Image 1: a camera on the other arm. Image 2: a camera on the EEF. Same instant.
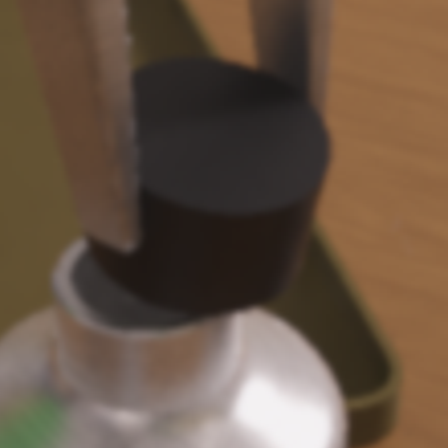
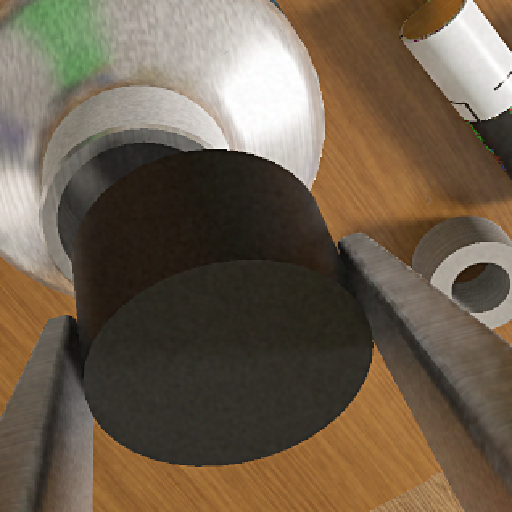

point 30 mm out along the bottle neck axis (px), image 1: x=143, y=123
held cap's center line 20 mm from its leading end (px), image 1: x=213, y=145
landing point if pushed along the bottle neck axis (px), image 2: x=193, y=230
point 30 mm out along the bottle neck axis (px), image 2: x=154, y=333
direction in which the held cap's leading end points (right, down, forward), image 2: [-0.10, -0.54, 0.83]
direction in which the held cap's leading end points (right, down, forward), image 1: [-0.13, 0.75, 0.65]

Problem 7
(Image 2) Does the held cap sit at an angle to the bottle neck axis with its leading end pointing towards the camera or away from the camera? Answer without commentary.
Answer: towards

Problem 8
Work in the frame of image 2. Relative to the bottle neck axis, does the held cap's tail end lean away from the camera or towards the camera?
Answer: away
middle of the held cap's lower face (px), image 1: x=193, y=234
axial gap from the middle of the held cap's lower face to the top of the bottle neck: 7 mm
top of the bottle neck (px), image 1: x=146, y=274
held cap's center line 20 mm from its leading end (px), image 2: x=224, y=353
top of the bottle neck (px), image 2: x=142, y=220

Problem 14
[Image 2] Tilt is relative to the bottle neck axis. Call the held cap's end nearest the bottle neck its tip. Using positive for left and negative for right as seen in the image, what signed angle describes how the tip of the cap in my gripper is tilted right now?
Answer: 3°
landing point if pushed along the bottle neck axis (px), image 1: x=193, y=267

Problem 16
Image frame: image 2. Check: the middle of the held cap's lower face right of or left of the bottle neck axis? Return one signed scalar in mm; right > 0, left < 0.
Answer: 7

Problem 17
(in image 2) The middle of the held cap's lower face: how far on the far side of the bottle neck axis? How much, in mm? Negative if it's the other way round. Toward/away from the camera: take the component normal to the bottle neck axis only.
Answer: 3

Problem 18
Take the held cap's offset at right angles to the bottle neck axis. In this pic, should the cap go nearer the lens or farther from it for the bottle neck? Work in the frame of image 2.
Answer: Nearer
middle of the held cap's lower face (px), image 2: x=198, y=252

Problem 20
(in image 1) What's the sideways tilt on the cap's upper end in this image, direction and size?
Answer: Right, 9°
